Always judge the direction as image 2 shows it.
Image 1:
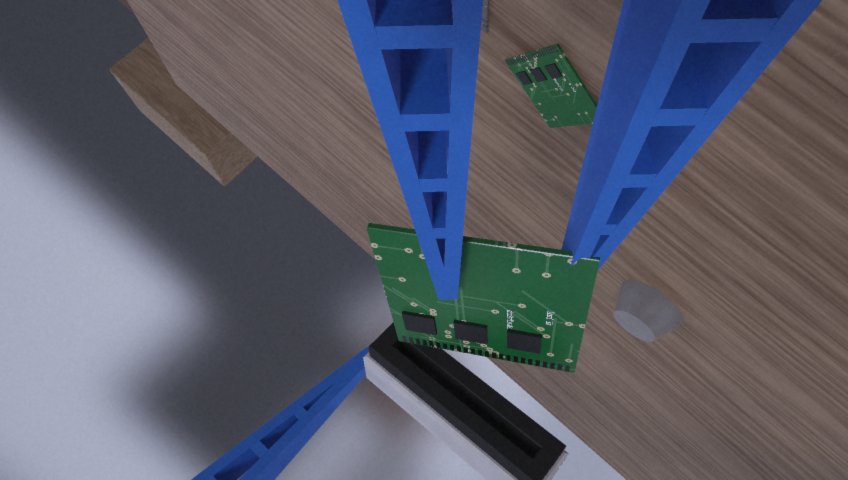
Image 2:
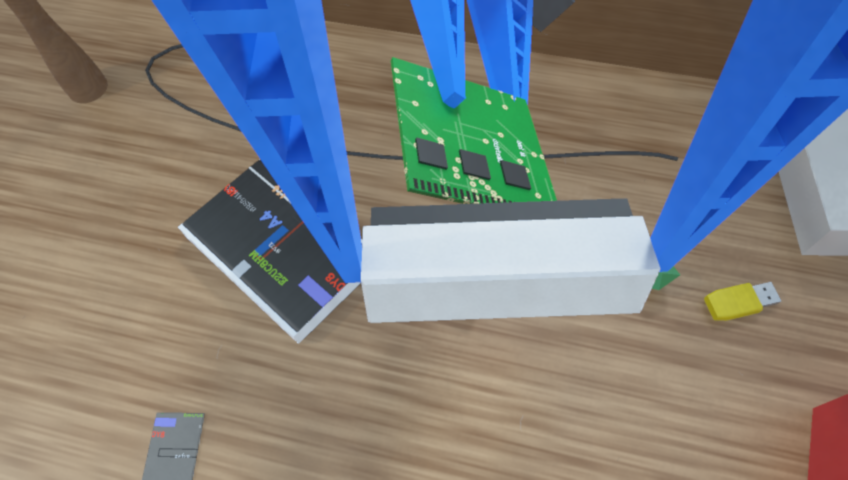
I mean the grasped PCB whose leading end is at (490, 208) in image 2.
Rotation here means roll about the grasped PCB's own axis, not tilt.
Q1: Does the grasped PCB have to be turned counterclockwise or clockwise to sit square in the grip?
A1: clockwise
